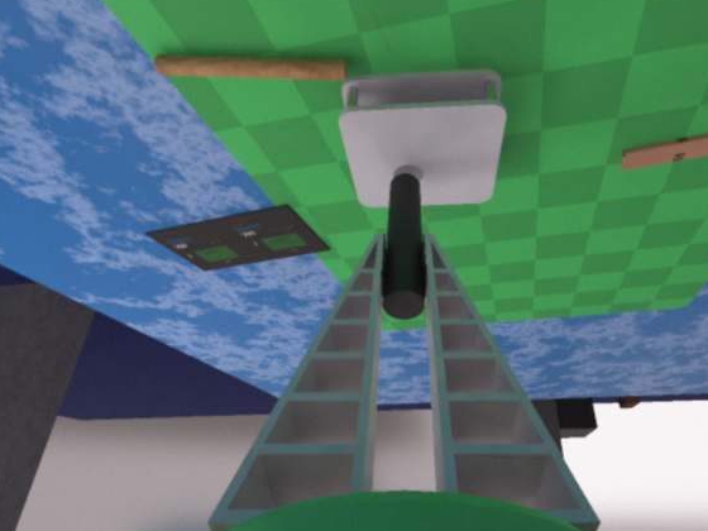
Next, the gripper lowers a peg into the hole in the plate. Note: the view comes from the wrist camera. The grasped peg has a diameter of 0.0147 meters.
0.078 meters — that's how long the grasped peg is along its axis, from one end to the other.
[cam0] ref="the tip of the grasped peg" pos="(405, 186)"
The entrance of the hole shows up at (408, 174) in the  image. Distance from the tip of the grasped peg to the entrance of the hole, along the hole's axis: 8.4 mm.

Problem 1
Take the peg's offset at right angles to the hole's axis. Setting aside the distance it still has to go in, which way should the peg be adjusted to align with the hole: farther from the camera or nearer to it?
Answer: Farther

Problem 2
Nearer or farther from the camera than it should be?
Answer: nearer

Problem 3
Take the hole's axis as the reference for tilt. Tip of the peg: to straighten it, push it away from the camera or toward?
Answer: Toward

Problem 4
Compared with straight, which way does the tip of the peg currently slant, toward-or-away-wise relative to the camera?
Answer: Away from the camera

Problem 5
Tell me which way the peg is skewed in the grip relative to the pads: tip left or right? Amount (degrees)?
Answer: 0 degrees
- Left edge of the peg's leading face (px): (389, 186)
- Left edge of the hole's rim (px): (393, 174)
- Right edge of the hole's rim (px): (423, 174)
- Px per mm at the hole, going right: 2.0
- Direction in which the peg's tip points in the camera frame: [0.01, -0.62, 0.78]
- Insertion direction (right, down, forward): [0.00, -0.87, 0.50]
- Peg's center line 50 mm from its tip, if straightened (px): (405, 280)
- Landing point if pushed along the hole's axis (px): (405, 172)
